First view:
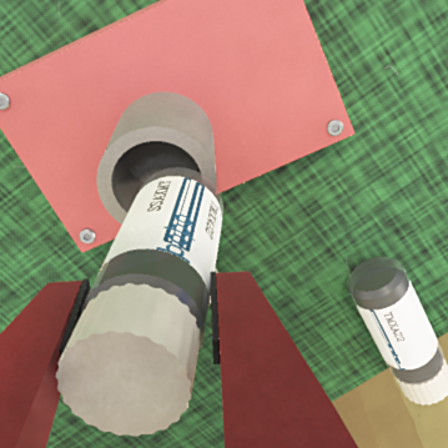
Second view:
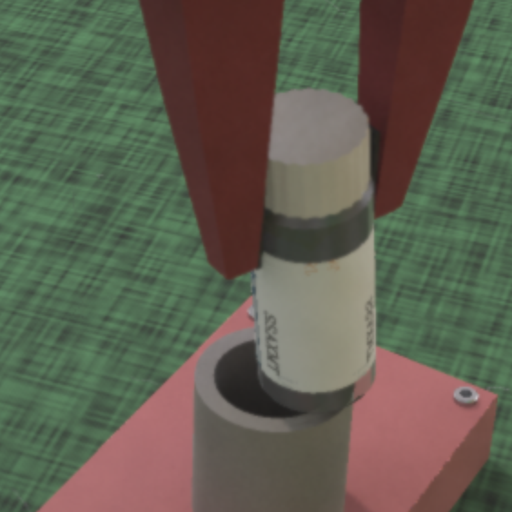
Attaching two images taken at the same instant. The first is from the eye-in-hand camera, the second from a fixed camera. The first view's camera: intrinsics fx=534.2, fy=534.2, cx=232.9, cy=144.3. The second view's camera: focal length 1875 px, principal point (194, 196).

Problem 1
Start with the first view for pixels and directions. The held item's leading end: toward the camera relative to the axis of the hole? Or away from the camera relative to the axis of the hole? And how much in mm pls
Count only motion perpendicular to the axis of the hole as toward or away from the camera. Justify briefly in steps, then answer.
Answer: The first view: leading end at (181, 203), hole at (157, 183)
The second view: leading end at (317, 377), hole at (274, 377)
Let g be the gap along the axis, d the offset away from the first view's camera, and s the offset to the right in the first view
s ≈ 7.0 mm
In the first view it looks 4.3 mm out along the axis: 0.42 g + 0.9 d - 0.05 s = 4.3
In the second view it looks 0.5 mm out along the axis: 0.76 g - 0.57 d + 0.31 s = 0.5
Solving: g = 1.2 mm, d = 4.6 mm
Final answer: away, 4.6 mm
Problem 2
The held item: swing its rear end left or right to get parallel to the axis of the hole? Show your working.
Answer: Leading end at (181, 203)
50 mm back along its center line: (140, 332)
If it were straight, that would be at (172, 328)
The difference has a component of 31.1 px left
At about 5.54 px/mm, that's 31.1 / 5.54 = 5.6 mm
Its rear end leans asin(5.6 / 50) = 6° that way, so its leading end points right
Final answer: right
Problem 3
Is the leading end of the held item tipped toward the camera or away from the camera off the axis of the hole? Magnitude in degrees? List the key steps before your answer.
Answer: If it were straight, the held item would be seen about 27° from end-on
It's seen about 29° from end-on
Its rear end leans 29 - 27 = 2° away from the camera, so its leading end points toward the camera
Final answer: toward, 2°
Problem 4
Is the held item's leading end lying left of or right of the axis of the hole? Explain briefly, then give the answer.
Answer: Leading end at (181, 203), hole at (157, 183)
Gap along the axis ≈ 1.3 mm
Pushed straight in, it lands at (181, 201)
Its miss has a component of 26.2 px right
Scale that way ≈ 3.74 px/mm
Offset = 26.2 / 3.74 = 7.0 mm
Final answer: right
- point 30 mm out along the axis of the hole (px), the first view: (146, 241)
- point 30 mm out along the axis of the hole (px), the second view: (281, 256)
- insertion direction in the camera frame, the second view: [-0.02, 0.81, 0.58]
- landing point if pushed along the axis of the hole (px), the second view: (316, 381)
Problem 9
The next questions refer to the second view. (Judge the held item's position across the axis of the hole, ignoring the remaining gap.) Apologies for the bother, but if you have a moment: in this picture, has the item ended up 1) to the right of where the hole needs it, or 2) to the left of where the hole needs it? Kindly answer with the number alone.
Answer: 1
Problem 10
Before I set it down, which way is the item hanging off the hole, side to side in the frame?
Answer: Right
